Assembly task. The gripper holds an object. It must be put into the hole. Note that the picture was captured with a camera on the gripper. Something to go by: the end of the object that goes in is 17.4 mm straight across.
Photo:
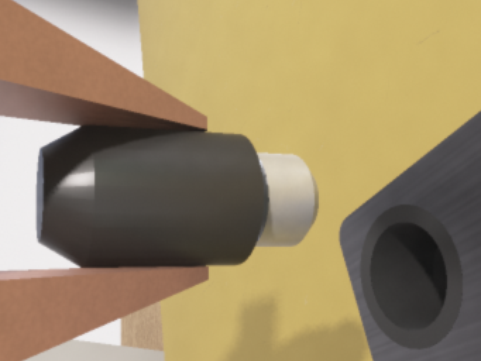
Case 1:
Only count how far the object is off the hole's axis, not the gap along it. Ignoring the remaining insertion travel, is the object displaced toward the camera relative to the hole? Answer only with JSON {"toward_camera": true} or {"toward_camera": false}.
{"toward_camera": false}
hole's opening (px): [405, 275]
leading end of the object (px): [301, 200]
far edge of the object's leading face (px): [285, 202]
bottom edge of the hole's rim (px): [407, 330]
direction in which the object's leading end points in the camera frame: [0.95, 0.02, 0.31]
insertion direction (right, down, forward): [0.95, 0.02, 0.31]
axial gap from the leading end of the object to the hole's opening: 9 mm
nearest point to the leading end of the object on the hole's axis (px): [357, 276]
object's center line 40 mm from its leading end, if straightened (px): [91, 196]
